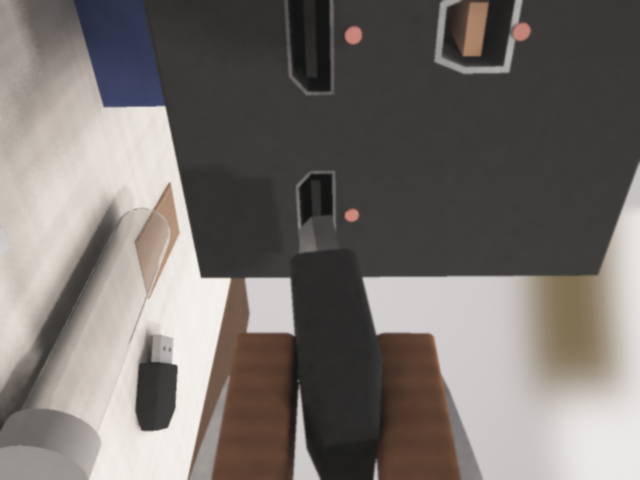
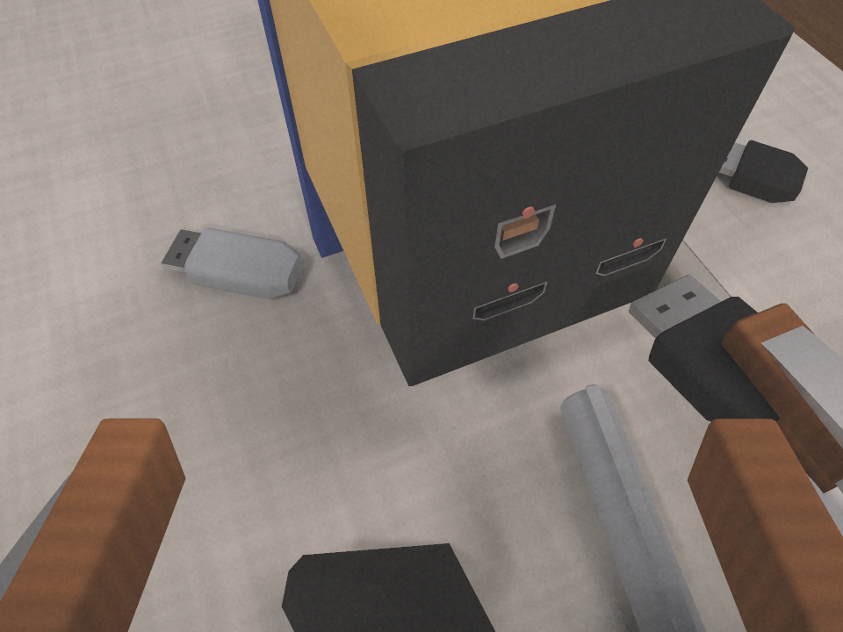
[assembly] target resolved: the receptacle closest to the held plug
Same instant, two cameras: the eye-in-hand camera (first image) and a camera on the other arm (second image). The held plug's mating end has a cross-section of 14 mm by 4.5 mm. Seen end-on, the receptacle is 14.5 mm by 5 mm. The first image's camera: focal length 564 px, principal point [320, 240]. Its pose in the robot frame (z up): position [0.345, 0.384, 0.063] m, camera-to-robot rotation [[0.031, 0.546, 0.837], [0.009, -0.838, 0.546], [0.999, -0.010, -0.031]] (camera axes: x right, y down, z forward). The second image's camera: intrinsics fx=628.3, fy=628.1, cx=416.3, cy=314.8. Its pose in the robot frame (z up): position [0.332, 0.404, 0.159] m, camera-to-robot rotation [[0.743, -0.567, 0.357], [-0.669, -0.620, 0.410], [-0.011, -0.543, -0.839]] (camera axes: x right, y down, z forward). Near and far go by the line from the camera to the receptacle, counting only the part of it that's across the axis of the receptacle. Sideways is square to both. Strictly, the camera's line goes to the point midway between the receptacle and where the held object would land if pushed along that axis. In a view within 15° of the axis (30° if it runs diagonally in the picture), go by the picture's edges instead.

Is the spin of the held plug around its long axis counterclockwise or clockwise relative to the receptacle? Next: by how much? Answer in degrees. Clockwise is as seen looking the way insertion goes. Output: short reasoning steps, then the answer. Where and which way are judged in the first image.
Across its leading end, its midline runs from [299, 255] to [331, 252]
Matched to the receptacle, that would run from [299, 255] to [331, 252]
So it's rolled about 0°
Final answer: 0 deg
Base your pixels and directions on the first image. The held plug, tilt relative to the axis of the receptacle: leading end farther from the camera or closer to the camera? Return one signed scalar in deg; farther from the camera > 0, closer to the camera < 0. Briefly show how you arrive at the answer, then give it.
If it were straight, the held plug would be seen about 39° from end-on
It's seen about 45° from end-on
Its rear end leans 45 - 39 = 6° farther from the camera, so its leading end points closer to the camera
Final answer: -6
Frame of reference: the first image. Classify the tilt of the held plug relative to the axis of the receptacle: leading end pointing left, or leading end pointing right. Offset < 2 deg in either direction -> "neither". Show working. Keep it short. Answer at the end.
Leading end at [315, 254]
20 mm back along its center line: [336, 378]
If it were straight, that would be at [310, 369]
The difference has a component of 25.8 px right
At about 9.04 px/mm, that's 25.8 / 9.04 = 2.9 mm
Its rear end leans asin(2.9 / 20) = 8° that way, so its leading end points left
Final answer: left
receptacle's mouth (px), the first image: [316, 214]
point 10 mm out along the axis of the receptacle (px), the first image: [314, 256]
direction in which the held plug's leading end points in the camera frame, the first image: [-0.12, -0.68, 0.73]
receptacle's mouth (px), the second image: [629, 259]
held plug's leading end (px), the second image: [657, 295]
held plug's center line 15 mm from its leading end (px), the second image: [716, 349]
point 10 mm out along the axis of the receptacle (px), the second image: [659, 297]
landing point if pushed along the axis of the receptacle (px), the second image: [629, 259]
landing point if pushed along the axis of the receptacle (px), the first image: [317, 214]
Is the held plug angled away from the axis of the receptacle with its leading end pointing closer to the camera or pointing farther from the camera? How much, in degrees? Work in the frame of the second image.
4 deg farther
